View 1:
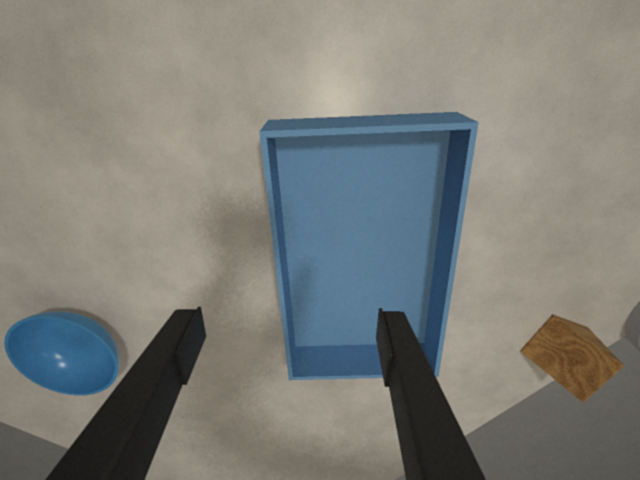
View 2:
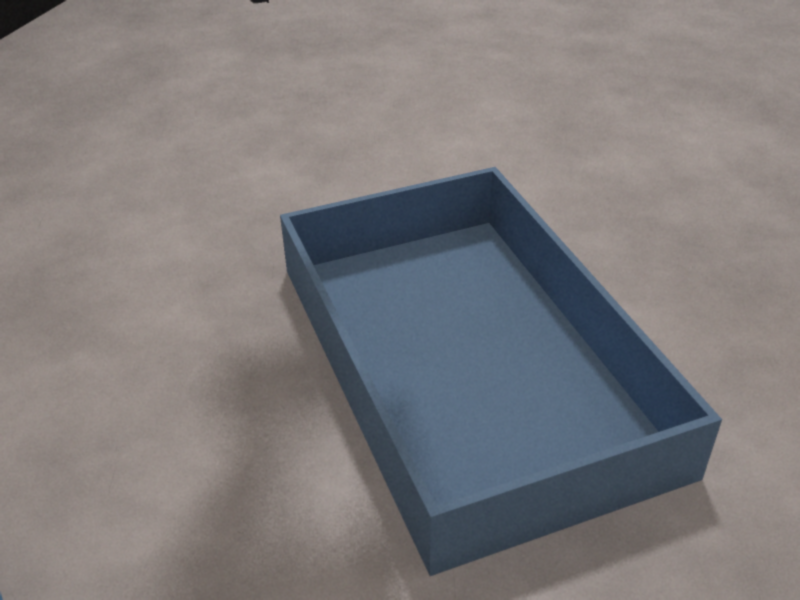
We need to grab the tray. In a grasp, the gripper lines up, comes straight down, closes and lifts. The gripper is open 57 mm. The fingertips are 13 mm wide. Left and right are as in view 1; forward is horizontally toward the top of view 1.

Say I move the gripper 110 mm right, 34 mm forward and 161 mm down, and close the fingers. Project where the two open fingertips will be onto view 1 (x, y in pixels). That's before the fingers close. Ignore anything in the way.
(427, 124) and (512, 125)

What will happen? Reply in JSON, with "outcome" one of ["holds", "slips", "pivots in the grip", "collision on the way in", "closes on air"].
{"outcome": "collision on the way in"}
